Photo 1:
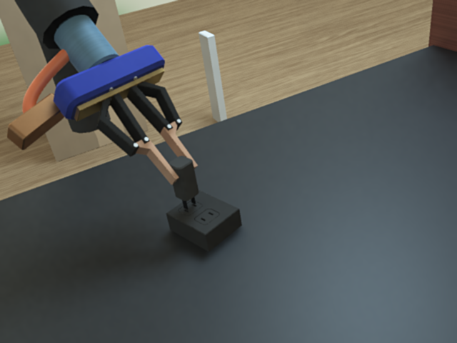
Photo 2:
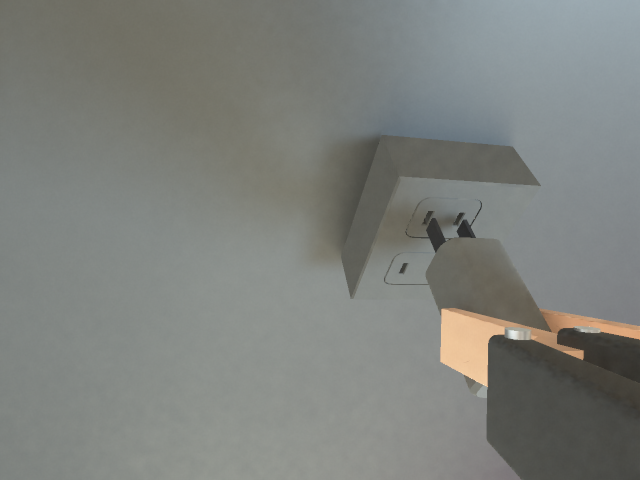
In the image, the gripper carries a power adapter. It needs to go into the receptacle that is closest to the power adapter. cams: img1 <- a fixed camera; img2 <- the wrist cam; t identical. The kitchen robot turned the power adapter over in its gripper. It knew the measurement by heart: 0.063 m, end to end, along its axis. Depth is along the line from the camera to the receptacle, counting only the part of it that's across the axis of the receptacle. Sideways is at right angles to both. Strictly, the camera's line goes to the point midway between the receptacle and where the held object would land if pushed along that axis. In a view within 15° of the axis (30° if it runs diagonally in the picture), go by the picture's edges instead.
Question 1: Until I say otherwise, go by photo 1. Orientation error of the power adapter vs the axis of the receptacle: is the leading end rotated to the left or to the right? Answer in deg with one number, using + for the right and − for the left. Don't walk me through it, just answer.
0.0
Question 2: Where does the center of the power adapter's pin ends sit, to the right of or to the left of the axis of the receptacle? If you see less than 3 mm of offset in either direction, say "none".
none
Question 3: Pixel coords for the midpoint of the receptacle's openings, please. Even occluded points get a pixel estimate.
[190, 207]
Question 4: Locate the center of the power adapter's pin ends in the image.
[189, 206]
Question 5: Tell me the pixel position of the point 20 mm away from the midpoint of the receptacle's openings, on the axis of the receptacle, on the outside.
[187, 194]
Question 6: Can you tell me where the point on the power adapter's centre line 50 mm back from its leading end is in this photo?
[182, 171]
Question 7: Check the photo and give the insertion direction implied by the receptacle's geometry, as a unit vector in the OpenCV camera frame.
[0.13, 0.83, 0.54]
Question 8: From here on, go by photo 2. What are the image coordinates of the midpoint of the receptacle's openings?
[443, 219]
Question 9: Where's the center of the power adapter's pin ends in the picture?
[445, 224]
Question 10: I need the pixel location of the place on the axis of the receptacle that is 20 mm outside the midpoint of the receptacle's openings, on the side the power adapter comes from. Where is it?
[462, 258]
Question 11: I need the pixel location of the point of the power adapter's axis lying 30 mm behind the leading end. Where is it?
[475, 287]
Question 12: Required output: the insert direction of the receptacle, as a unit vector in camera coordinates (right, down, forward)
[-0.15, -0.72, 0.68]
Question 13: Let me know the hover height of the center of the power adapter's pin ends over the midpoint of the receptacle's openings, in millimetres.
2.7 mm
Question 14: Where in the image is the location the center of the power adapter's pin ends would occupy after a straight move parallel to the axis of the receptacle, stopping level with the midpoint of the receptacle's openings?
[443, 219]
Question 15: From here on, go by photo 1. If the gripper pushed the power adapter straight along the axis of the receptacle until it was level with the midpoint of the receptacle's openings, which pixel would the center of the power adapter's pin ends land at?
[190, 207]
